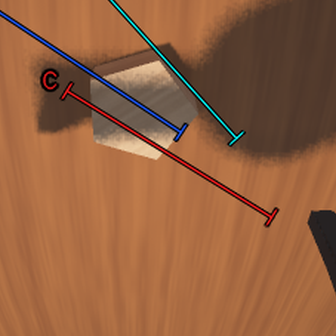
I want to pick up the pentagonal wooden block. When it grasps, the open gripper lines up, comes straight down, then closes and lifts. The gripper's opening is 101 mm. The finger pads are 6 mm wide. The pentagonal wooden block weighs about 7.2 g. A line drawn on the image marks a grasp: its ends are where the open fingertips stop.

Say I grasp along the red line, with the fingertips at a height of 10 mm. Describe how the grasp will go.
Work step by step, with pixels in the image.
Open fingertips: (66, 91) and (271, 217)
Way in: clear.
The fingers overlap it by 3 mm from their tips.
They only catch its edge, so the first finger pushes it aside.
Answer: A finger catches its edge, and pushes it aside.
